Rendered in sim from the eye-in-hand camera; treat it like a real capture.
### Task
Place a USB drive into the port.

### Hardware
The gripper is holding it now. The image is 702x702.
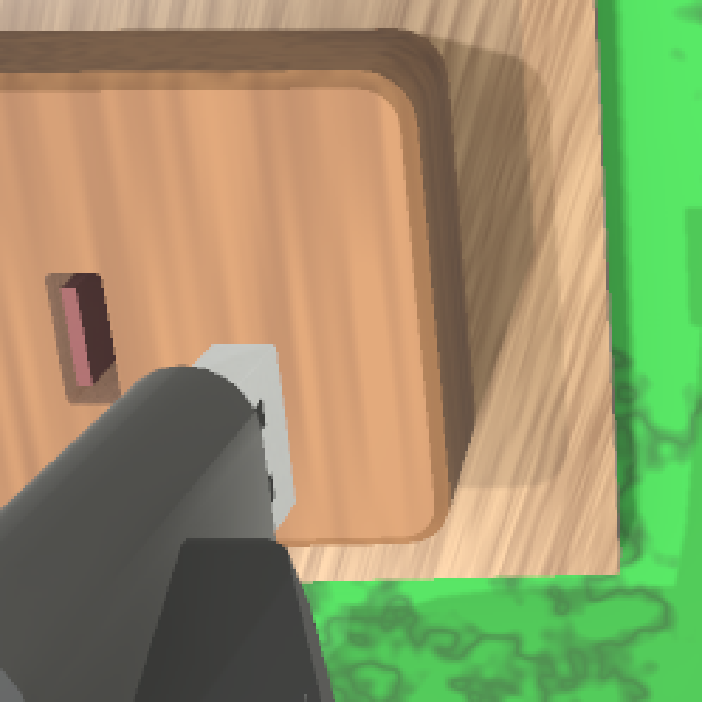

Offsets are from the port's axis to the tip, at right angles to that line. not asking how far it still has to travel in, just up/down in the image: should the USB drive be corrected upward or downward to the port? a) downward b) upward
a
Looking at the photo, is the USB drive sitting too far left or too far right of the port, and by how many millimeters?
Too far right, 25.6 mm
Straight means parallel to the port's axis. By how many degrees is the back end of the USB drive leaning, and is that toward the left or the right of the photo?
3.7°, toward the left.
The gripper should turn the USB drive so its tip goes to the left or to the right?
So the tip goes to the left.
